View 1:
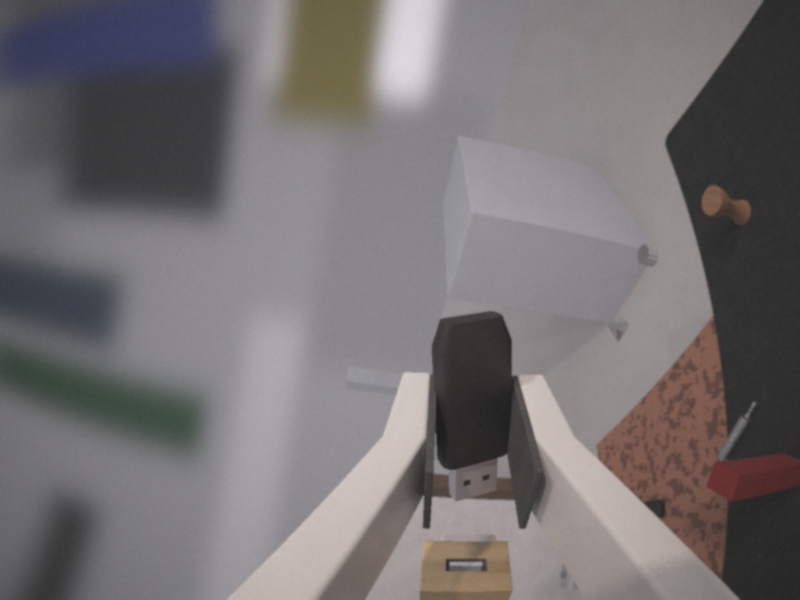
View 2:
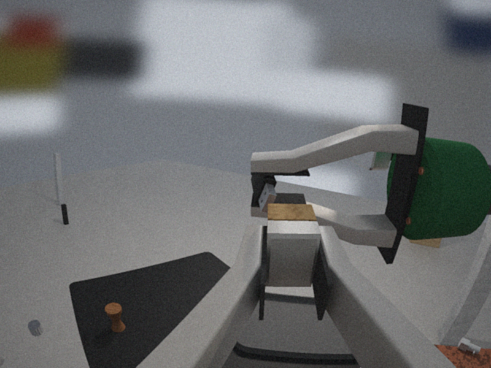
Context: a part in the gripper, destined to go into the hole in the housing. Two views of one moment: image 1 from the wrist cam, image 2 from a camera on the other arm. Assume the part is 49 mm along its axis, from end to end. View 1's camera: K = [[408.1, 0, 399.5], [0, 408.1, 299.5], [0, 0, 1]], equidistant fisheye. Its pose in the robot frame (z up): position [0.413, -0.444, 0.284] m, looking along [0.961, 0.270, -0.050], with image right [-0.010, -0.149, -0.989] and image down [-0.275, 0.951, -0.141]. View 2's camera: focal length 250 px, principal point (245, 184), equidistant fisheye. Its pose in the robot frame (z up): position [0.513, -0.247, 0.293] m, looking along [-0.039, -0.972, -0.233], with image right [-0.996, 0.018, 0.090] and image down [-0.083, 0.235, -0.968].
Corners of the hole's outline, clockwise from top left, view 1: (445, 558), (486, 558), (487, 571), (445, 571)
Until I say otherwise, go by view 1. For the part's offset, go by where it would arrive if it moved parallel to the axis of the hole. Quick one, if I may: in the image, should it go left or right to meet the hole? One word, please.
right
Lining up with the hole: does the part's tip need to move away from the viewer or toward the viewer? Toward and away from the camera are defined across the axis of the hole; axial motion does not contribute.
Toward
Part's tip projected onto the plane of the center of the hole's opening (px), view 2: (268, 228)
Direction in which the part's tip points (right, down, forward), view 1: [0.08, 0.97, 0.21]
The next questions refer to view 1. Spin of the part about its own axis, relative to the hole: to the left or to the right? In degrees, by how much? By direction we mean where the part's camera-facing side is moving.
Right, 21°
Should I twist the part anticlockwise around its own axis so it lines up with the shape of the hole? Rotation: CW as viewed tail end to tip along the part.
No
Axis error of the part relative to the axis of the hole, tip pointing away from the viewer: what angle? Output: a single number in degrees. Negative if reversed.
-8
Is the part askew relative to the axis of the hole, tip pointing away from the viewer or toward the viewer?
Toward
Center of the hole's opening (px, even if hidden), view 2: (288, 229)
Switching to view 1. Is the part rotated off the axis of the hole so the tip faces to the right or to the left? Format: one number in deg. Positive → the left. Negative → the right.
-6
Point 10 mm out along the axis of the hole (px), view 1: (470, 547)
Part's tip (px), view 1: (472, 491)
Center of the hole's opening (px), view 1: (466, 565)
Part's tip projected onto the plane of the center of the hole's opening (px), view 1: (464, 542)
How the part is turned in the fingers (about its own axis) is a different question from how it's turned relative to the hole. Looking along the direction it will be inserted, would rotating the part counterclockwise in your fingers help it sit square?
No
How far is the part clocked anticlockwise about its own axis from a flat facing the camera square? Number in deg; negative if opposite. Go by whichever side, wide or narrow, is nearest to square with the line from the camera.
24
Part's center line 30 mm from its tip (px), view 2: (262, 179)
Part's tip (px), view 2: (268, 203)
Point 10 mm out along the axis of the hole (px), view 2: (286, 218)
